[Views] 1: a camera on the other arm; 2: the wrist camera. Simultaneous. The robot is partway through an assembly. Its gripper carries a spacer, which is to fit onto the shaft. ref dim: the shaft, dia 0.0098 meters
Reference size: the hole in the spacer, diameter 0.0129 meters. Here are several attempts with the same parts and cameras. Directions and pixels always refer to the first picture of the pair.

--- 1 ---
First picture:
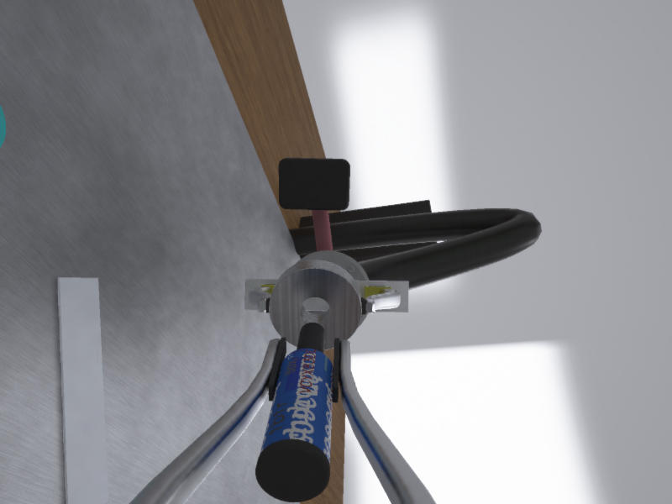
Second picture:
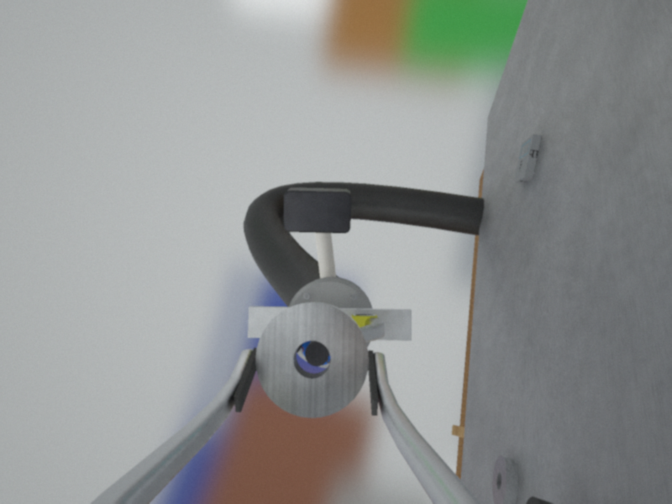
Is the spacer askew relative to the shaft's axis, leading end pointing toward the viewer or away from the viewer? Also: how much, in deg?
0 degrees
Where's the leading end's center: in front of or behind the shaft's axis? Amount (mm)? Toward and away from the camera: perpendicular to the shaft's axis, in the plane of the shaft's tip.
In front, 1.8 mm

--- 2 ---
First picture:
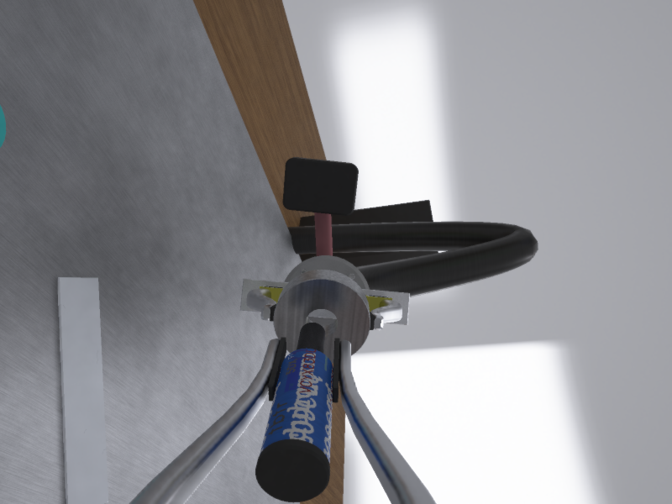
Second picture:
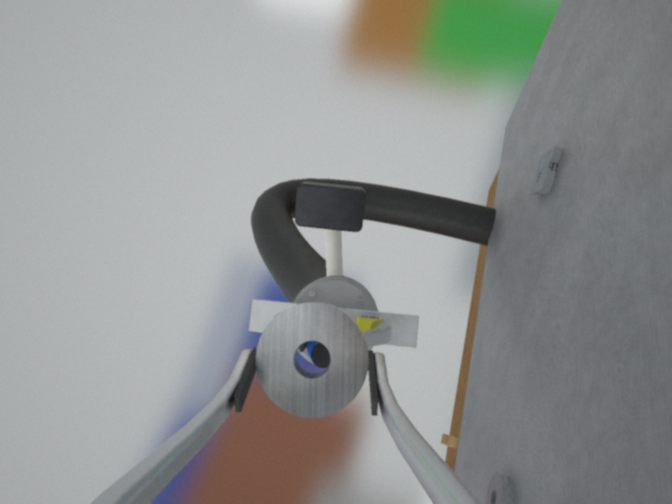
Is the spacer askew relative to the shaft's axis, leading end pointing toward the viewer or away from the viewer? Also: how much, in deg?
0 degrees
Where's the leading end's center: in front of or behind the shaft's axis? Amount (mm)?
In front, 1.1 mm
